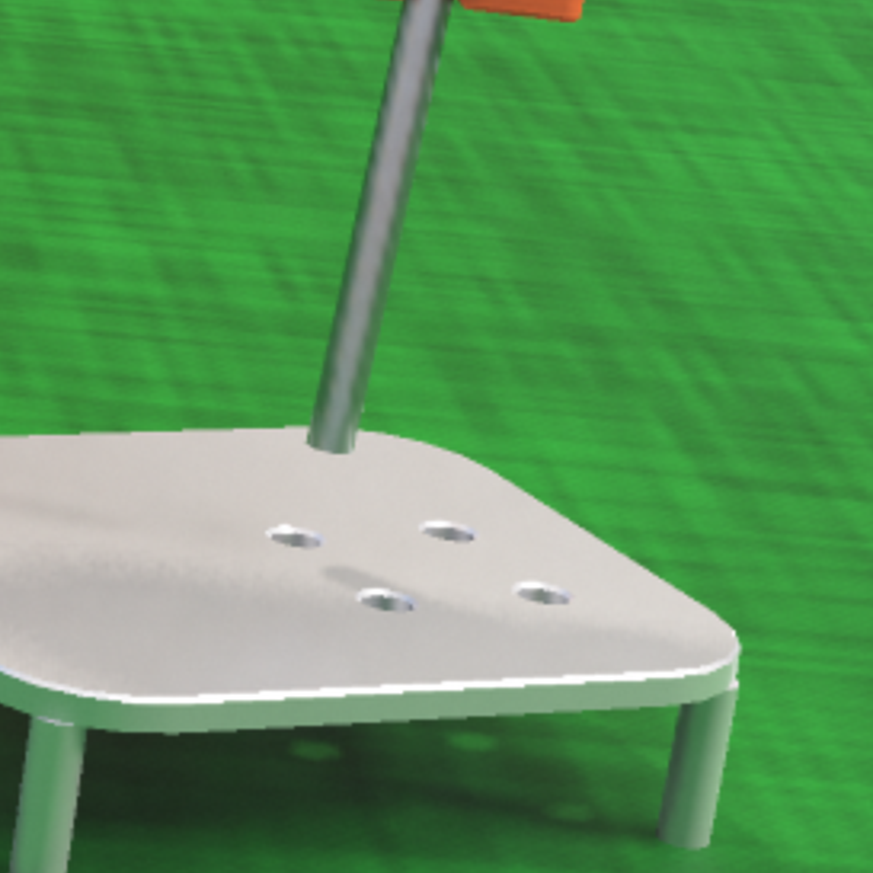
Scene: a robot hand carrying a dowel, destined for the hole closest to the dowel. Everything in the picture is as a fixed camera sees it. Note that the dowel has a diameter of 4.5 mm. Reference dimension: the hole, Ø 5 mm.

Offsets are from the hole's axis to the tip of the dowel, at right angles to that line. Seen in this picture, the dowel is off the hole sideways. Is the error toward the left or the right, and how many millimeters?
Toward the right, 1.7 mm
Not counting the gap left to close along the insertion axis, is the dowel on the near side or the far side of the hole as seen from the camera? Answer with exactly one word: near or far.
near
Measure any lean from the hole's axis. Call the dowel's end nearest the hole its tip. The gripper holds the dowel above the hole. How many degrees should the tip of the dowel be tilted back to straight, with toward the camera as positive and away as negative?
-4°
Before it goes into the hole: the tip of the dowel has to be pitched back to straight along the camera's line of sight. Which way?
Away from the lens
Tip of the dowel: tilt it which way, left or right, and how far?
3° to the right
